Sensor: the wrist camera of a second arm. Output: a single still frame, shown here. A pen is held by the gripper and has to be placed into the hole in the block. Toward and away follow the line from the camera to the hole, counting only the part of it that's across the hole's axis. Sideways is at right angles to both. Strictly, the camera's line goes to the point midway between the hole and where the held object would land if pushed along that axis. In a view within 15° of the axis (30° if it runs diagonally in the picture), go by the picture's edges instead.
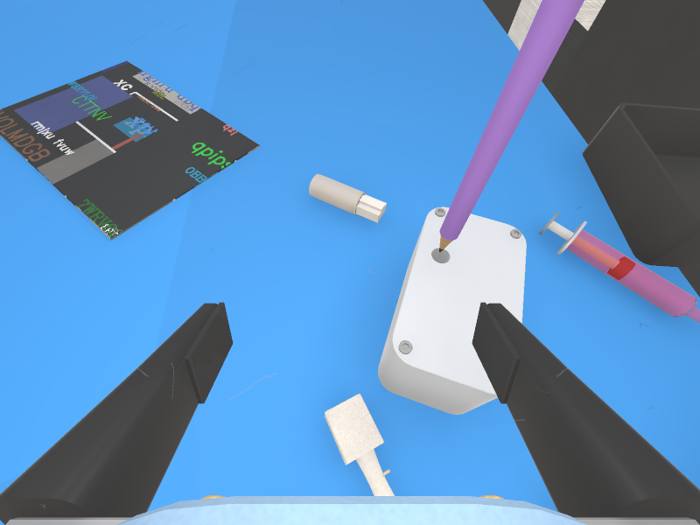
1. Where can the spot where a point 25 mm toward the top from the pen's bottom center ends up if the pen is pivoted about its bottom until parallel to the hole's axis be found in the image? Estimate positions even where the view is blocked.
(459, 212)
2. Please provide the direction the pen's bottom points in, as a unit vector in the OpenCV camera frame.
[-0.06, 0.54, 0.84]
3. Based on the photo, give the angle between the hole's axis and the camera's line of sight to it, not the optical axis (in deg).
39°
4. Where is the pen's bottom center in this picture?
(440, 251)
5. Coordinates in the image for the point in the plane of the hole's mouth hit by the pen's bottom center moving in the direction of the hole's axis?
(439, 252)
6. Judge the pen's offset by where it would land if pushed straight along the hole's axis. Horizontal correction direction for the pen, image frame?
right
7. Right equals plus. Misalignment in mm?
-1.0 mm
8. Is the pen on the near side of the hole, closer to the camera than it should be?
No
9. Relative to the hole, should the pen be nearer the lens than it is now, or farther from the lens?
Nearer
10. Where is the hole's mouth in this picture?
(440, 255)
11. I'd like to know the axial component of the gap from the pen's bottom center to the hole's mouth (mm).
1.0 mm
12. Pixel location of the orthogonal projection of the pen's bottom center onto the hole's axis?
(441, 254)
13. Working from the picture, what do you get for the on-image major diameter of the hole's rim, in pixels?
19 px
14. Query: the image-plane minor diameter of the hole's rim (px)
15 px
